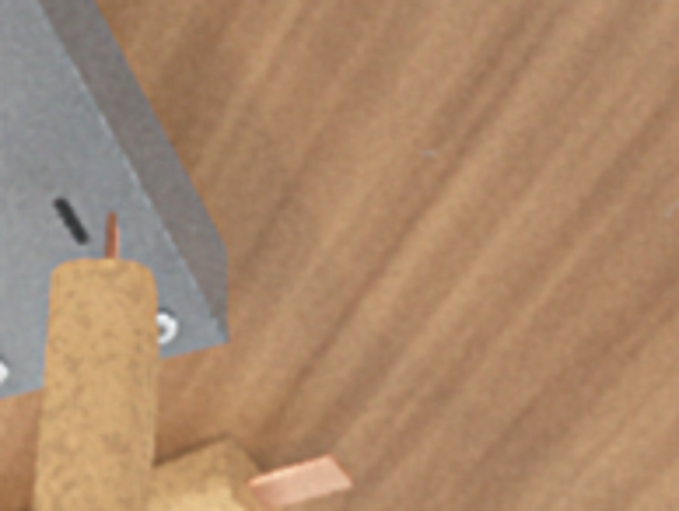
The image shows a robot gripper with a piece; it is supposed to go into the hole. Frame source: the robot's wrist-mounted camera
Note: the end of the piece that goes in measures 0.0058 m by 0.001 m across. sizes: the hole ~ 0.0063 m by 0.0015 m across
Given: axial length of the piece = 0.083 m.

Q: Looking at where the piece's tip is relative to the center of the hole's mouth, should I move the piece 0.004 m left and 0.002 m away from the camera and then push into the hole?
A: No. Roll the piece 21 deg counterclockwise, as seen from its rear end. Then make that move, and guide it straight in.
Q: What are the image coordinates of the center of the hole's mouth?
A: [71, 222]
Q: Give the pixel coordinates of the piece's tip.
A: [113, 233]
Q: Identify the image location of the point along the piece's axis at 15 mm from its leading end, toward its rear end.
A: [104, 358]
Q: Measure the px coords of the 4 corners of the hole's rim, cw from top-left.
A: [50, 201], [64, 197], [92, 242], [78, 246]
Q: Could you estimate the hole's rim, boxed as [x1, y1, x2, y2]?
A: [50, 197, 92, 246]
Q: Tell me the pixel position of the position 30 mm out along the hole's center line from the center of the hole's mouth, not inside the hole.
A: [41, 489]
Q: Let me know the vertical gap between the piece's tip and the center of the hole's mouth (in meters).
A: 0.003
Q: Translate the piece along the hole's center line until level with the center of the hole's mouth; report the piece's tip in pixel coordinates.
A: [114, 211]
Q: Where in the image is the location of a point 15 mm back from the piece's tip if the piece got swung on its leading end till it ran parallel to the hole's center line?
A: [104, 358]
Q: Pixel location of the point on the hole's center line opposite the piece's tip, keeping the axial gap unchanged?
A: [69, 244]
